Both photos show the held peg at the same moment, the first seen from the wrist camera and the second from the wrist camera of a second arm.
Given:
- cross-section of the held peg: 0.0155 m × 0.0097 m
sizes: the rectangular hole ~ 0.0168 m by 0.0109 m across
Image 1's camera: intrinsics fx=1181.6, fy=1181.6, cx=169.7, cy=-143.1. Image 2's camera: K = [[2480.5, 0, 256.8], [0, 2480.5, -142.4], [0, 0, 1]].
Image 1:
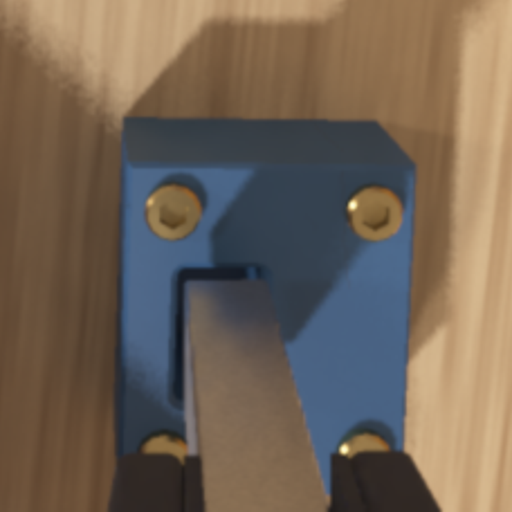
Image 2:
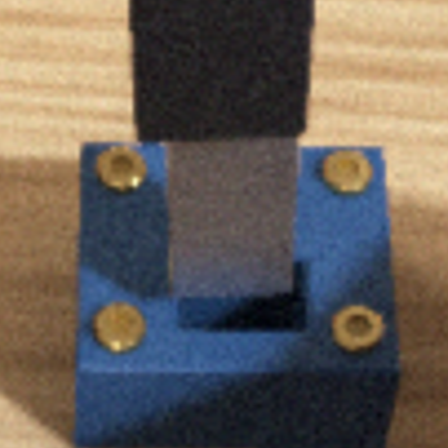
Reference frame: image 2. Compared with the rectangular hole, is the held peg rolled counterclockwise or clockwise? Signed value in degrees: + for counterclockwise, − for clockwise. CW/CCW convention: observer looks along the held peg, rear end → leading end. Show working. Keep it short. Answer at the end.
Across its leading end, its midline runs from (169, 265) to (290, 259)
Matched to the rectangular hole, that would run from (169, 263) to (290, 261)
So it's rolled about 2° counterclockwise
So: 2
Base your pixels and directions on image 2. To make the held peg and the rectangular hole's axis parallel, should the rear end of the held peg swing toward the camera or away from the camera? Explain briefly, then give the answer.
If it were straight, the held peg would be seen about 33° from end-on
It's seen about 29° from end-on
Its rear end leans 33 - 29 = 4° toward the camera, so its leading end points away from the camera
So: Away
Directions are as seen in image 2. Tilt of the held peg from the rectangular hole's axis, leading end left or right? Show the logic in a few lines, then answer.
Leading end at (229, 262)
20 mm back along its center line: (230, 180)
If it were straight, that would be at (239, 172)
The difference has a component of 7.9 px left
At about 8.16 px/mm, that's 7.9 / 8.16 = 1.0 mm
Its rear end leans asin(1.0 / 20) = 3° that way, so its leading end points right
So: Right
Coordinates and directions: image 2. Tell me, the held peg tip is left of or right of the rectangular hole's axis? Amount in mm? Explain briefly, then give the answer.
Leading end at (229, 262), rectangular hole at (241, 290)
Gap along the axis ≈ 6.7 mm
Pushed straight in, it lands at (226, 290)
Its miss has a component of 14.4 px left
Scale that way ≈ 7.65 px/mm
Offset = 14.4 / 7.65 = 1.9 mm
So: Left, 1.9 mm
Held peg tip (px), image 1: (226, 347)
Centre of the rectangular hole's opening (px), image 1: (220, 337)
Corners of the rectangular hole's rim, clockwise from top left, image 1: (177, 269), (267, 269), (262, 404), (173, 404)
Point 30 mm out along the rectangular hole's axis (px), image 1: (255, 478)
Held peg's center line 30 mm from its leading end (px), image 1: (247, 482)
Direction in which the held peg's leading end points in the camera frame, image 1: [-0.01, 0.01, 1.00]
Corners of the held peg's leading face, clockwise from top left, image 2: (168, 232), (287, 226), (292, 293), (170, 298)
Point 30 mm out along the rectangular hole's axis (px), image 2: (256, 156)
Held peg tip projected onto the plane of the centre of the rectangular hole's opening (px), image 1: (220, 321)
